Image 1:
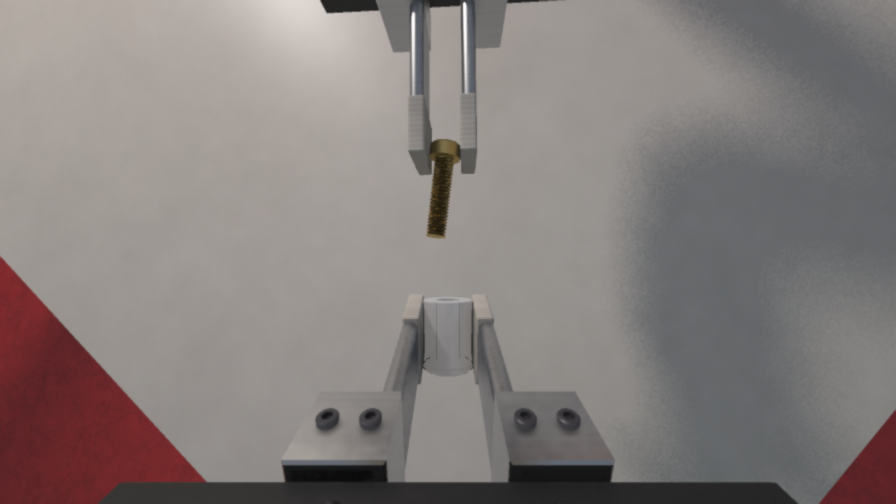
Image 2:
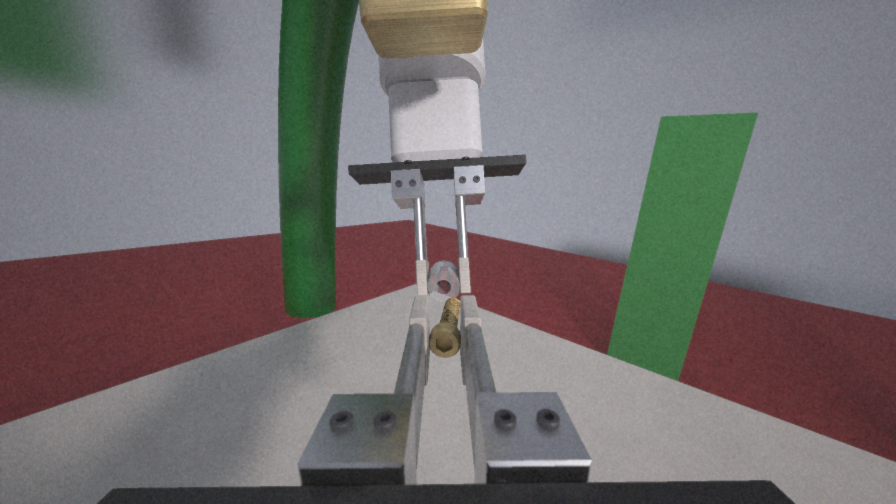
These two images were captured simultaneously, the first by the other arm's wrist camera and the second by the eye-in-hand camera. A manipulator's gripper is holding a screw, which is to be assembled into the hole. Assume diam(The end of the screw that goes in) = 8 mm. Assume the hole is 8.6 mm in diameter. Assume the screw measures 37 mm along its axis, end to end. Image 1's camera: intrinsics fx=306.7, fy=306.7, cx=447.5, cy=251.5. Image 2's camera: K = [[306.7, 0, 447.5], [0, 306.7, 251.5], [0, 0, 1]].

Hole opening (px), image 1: (448, 299)
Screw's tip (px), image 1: (435, 237)
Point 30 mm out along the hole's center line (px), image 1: (448, 220)
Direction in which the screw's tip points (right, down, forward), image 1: [-0.11, 0.99, -0.06]
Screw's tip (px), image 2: (452, 304)
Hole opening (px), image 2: (443, 287)
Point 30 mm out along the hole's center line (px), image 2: (442, 307)
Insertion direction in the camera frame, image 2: [0.00, -0.21, 0.98]
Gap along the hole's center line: 24 mm
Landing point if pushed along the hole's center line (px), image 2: (452, 288)
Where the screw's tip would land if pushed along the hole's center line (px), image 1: (435, 299)
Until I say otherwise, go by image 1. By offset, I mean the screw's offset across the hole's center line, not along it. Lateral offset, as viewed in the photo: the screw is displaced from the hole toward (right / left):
Left
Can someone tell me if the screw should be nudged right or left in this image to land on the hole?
It should be nudged right.
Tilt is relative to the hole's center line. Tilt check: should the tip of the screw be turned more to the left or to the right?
right
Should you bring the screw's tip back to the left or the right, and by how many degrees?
The right, 6°
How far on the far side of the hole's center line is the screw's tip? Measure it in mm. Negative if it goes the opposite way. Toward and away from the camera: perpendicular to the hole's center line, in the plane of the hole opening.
1
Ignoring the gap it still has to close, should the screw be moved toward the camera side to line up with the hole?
Yes
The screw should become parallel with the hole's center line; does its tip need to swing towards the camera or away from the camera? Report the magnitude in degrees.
1 deg away
